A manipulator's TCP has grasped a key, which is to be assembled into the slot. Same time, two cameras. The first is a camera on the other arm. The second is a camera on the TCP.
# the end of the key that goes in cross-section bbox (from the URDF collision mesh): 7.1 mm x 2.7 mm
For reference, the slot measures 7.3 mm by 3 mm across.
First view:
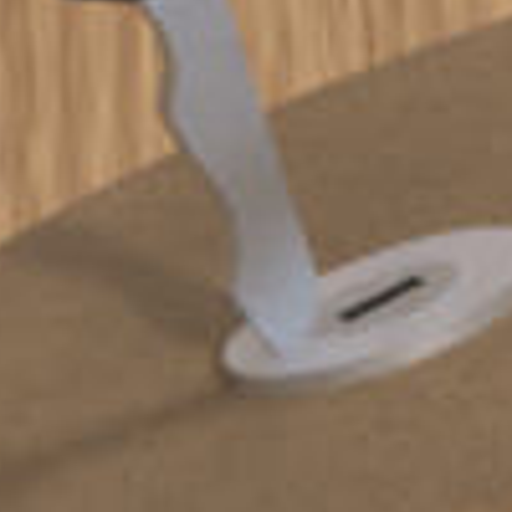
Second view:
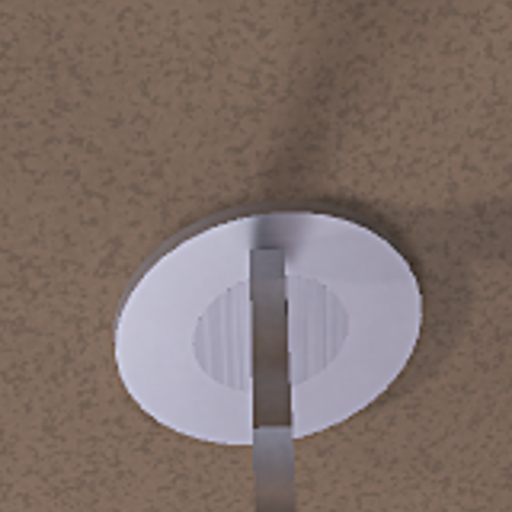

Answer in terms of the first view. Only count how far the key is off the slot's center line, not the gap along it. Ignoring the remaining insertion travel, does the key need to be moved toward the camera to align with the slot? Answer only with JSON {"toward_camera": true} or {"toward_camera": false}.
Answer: {"toward_camera": false}
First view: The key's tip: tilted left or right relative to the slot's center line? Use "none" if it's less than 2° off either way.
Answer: Left
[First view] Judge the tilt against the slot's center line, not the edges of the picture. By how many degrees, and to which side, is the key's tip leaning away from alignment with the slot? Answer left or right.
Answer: 3 degrees, left
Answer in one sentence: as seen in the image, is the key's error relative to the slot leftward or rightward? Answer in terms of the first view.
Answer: Its error is leftward.
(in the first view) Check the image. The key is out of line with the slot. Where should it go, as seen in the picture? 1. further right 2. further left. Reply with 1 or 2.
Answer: 1
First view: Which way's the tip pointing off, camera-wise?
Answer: Away from the camera.
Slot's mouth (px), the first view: (381, 299)
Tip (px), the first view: (285, 343)
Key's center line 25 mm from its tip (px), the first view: (188, 50)
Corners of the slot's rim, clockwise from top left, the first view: (332, 317), (412, 277), (429, 281), (348, 322)
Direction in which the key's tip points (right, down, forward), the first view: [0.28, 0.88, 0.38]
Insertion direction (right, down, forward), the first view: [0.34, 0.91, 0.25]
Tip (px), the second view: (267, 259)
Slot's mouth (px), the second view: (270, 334)
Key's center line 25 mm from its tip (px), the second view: (275, 503)
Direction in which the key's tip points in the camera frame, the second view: [-0.02, -0.57, 0.82]
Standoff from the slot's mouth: 0.04 cm
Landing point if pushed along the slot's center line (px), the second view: (266, 256)
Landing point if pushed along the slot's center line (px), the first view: (287, 348)
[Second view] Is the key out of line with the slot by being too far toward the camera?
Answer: Yes
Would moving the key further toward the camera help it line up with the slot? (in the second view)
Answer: No
